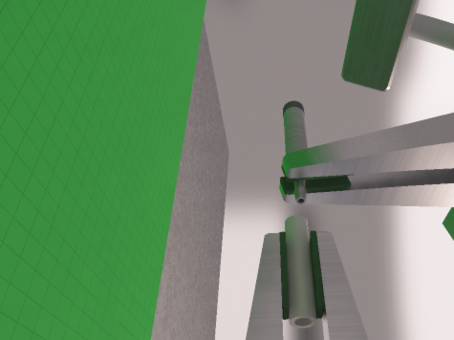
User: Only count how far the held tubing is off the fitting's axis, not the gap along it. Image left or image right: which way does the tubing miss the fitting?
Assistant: Image left
